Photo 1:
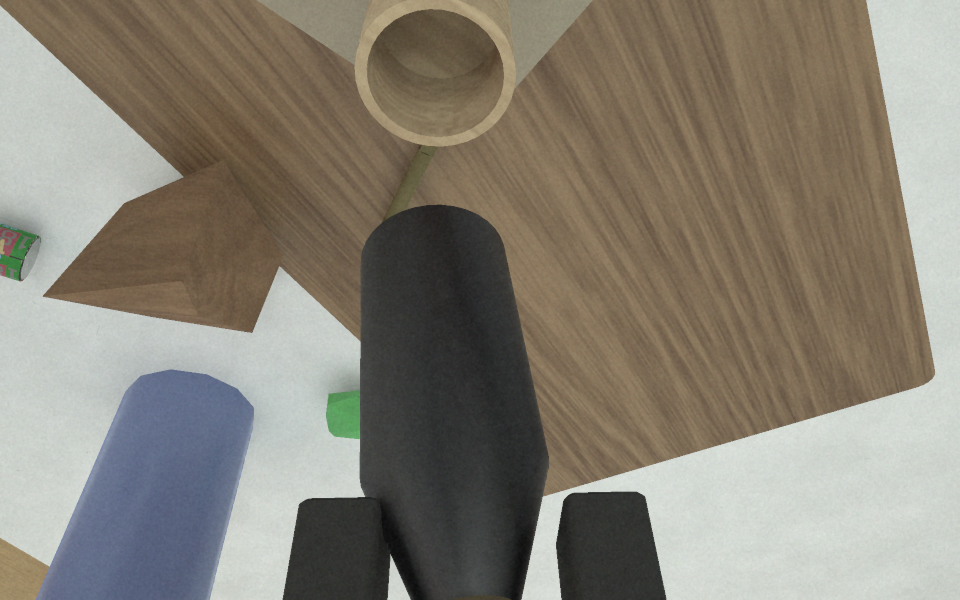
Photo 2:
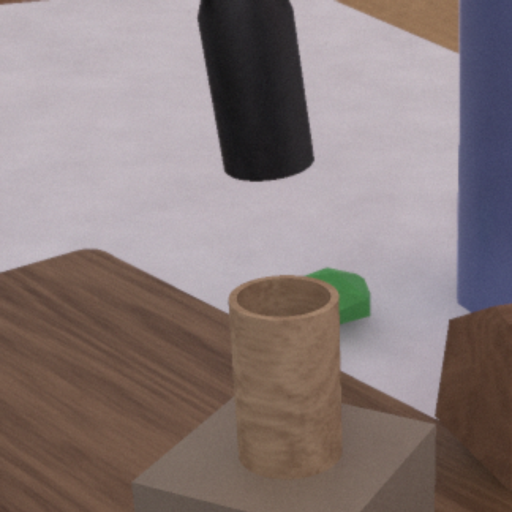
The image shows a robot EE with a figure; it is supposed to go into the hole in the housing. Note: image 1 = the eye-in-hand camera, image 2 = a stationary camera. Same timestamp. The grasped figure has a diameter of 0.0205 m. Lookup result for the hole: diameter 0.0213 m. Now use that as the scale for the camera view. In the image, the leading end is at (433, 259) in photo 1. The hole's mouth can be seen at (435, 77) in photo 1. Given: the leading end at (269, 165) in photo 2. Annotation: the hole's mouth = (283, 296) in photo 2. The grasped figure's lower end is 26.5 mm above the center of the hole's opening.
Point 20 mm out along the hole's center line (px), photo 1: (430, 149)
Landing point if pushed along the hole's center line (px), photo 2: (274, 272)
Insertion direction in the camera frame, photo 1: [-0.01, -0.71, 0.70]
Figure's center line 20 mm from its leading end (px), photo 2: (256, 80)
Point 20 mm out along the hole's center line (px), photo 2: (280, 214)
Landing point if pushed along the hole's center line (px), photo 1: (439, 155)
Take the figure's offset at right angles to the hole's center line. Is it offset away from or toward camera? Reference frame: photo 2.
Away
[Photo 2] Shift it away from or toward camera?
Toward
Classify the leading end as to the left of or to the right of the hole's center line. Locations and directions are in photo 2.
Left
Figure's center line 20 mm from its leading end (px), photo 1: (444, 368)
